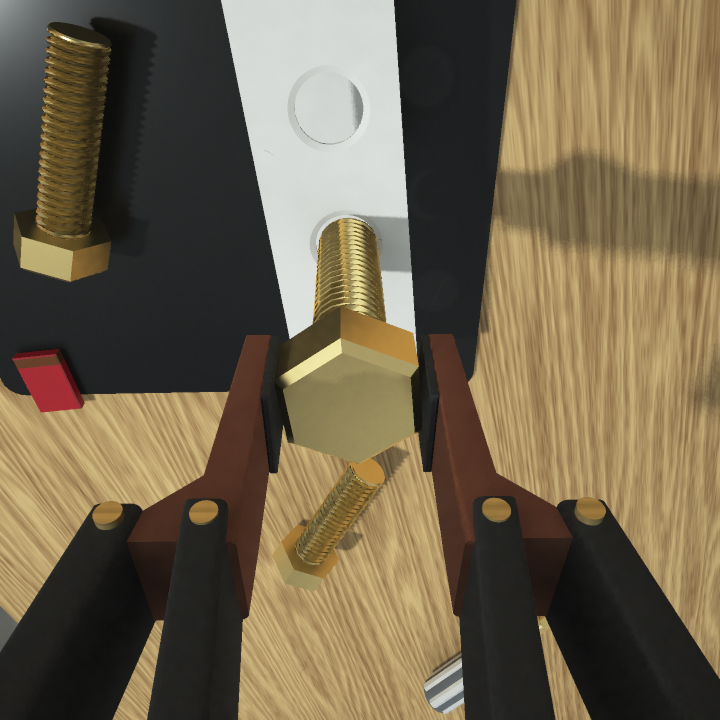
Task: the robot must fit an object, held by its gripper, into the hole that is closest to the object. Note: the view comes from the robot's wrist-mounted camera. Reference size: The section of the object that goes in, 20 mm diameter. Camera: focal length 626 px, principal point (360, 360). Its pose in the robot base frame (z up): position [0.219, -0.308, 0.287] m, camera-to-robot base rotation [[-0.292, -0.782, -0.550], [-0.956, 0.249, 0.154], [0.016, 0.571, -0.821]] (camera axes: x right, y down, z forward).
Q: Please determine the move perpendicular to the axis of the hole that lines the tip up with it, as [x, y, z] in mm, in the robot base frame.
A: [-0.7, 0.8, 0.0]
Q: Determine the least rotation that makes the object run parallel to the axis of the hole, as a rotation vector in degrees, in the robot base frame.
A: [0, 0, 0]
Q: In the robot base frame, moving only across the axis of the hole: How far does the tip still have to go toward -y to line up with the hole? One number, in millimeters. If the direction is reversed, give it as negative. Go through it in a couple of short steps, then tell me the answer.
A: Move to the right ≈ -0.6 mm, along [-0.30, -0.95, 0.00]
Move away from the viewer ≈ 0.9 mm, along [-0.95, 0.30, 0.00]
y: -0.6 × -0.95 + 0.9 × 0.3 = 0.8 mm
Final answer: -0.8
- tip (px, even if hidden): (348, 244)
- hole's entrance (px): (346, 245)
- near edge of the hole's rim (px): (346, 216)
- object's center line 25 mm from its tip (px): (348, 280)
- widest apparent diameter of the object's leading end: 55 px
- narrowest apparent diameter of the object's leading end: 50 px
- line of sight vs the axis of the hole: 24°
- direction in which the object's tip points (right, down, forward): [-0.02, -0.58, 0.82]
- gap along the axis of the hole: 1.4 mm
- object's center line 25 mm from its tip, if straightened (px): (348, 279)
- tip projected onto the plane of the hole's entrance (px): (348, 242)
